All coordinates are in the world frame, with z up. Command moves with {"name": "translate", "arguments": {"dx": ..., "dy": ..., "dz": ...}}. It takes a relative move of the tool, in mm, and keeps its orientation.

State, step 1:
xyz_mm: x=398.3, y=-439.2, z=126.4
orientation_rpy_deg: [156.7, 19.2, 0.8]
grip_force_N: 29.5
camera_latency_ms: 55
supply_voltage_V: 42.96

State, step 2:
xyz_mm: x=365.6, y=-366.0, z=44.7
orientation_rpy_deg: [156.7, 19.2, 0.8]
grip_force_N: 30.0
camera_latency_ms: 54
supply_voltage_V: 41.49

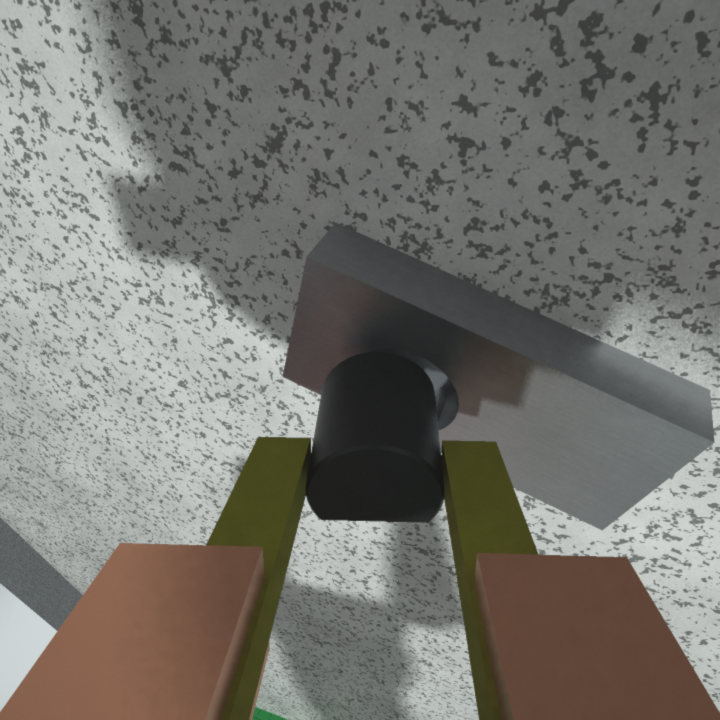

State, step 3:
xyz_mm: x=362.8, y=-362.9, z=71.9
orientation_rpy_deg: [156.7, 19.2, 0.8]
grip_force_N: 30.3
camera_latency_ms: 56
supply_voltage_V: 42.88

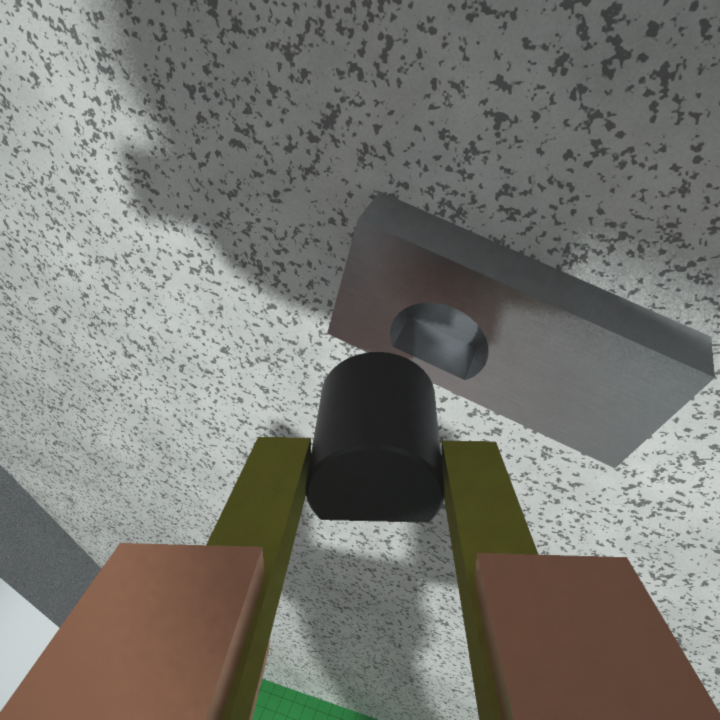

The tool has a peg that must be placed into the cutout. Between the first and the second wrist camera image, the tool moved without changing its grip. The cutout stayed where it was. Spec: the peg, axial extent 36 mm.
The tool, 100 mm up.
{"name": "translate", "arguments": {"dx": 0.0, "dy": 0.0, "dz": 100.0}}

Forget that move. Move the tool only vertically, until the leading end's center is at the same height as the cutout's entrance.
{"name": "translate", "arguments": {"dx": 0.0, "dy": 0.0, "dz": -32.7}}

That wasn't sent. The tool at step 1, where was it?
x=398.3, y=-439.2, z=126.4
